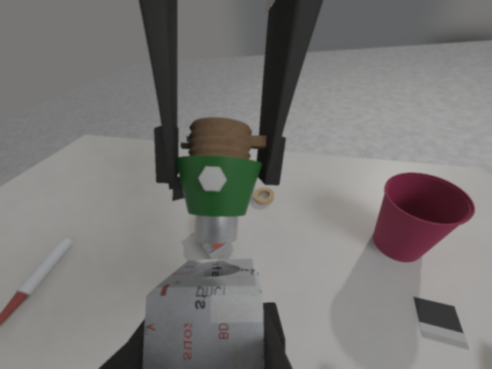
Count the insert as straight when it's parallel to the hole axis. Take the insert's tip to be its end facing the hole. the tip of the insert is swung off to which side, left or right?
left
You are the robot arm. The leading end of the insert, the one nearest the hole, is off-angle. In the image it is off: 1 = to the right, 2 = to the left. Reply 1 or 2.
2
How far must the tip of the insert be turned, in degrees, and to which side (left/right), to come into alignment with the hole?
2.4 degrees, right
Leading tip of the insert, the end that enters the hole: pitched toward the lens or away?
Away
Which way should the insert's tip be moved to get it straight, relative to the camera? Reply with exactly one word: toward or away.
toward
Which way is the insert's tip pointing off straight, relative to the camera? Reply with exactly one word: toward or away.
away
